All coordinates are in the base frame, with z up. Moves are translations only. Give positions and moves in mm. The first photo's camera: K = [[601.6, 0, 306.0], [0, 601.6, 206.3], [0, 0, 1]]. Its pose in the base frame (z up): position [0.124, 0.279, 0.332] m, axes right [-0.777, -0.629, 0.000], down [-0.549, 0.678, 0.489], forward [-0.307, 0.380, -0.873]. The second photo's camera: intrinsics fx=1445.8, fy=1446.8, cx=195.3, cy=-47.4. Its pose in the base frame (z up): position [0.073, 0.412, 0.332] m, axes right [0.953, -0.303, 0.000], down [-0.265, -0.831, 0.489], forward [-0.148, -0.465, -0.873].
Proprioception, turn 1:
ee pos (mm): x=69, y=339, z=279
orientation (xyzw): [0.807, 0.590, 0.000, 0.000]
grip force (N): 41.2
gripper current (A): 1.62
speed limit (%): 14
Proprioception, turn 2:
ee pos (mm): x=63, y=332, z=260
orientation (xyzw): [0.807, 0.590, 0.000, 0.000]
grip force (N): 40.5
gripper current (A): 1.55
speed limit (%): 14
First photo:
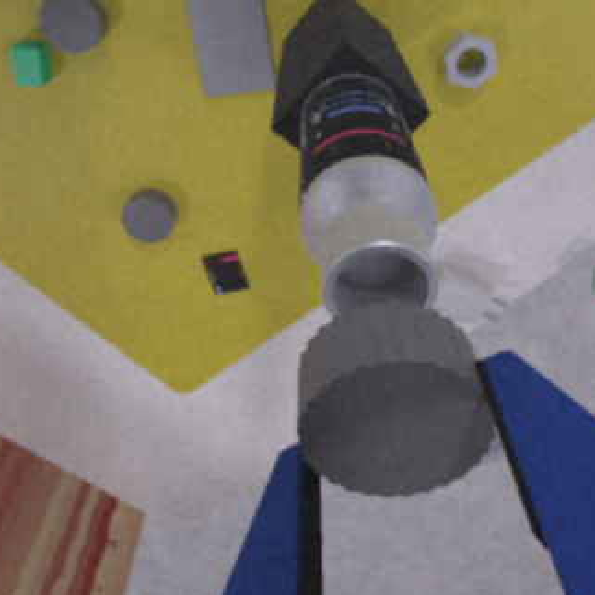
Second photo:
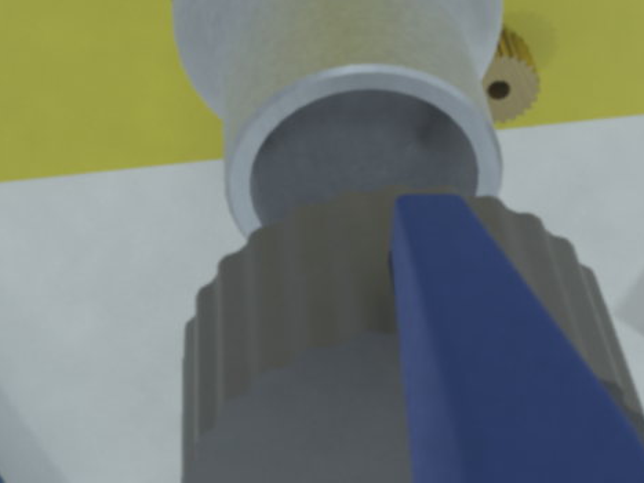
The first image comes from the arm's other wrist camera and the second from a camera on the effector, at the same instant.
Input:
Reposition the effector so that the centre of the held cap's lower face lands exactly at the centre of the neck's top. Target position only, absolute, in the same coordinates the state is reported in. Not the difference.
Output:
x=63, y=331, z=238
